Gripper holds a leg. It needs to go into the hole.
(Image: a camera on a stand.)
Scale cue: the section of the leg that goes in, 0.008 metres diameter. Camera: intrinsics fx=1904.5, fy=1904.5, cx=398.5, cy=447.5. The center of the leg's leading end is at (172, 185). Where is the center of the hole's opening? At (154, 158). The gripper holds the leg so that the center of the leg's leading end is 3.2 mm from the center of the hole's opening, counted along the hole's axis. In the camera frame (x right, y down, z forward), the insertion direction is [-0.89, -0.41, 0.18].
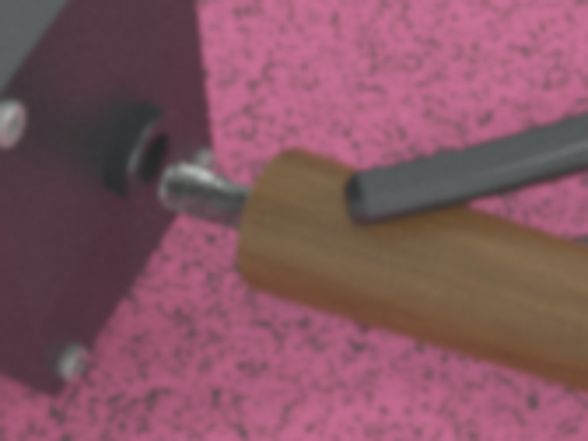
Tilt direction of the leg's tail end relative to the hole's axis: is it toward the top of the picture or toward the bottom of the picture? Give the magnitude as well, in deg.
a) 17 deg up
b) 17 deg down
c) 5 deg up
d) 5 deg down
c
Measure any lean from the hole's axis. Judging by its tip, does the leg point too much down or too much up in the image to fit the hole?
down
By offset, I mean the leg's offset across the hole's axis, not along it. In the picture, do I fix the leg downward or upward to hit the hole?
Fix it upward in the picture.
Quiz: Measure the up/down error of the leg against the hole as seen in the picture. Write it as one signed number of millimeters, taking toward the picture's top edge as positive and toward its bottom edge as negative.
-2.8 mm
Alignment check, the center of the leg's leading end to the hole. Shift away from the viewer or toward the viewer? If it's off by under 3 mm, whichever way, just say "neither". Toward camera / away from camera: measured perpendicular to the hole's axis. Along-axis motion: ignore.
toward
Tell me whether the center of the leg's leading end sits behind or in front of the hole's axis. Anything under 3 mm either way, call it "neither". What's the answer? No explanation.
behind
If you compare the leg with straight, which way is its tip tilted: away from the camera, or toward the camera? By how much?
Away from the camera, 11 degrees
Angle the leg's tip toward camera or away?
toward
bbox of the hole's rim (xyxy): [139, 131, 168, 184]
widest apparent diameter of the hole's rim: 56 px
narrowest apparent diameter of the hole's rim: 20 px
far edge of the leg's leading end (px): (184, 190)
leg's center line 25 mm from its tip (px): (304, 228)
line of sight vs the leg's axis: 59 deg
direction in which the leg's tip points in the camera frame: [-0.87, -0.32, 0.37]
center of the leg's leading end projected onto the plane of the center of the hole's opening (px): (155, 178)
